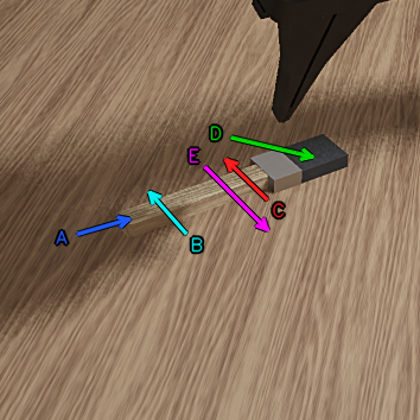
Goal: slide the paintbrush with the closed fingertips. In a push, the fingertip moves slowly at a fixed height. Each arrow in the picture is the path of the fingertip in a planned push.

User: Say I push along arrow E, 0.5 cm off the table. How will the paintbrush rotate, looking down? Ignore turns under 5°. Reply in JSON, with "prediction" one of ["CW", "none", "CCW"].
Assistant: {"prediction": "CCW"}
